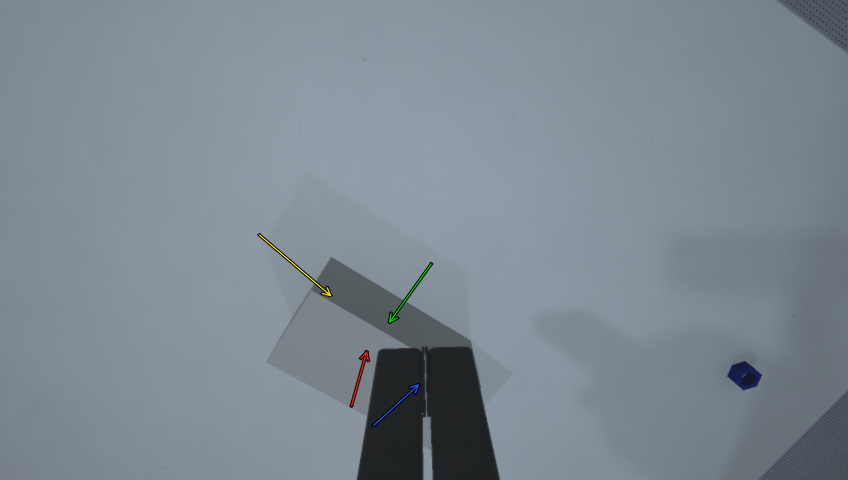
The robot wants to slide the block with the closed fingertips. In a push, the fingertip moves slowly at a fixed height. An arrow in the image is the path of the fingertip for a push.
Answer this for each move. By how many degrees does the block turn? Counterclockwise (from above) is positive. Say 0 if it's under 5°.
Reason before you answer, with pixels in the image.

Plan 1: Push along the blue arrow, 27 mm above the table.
Center of mass: [379, 350]
Path: [373, 425] to [418, 384]
Looking along the push, its line passes 35 mm right of the center of mass.
Pushing on the right turns it counterclockwise.
Answer: 24
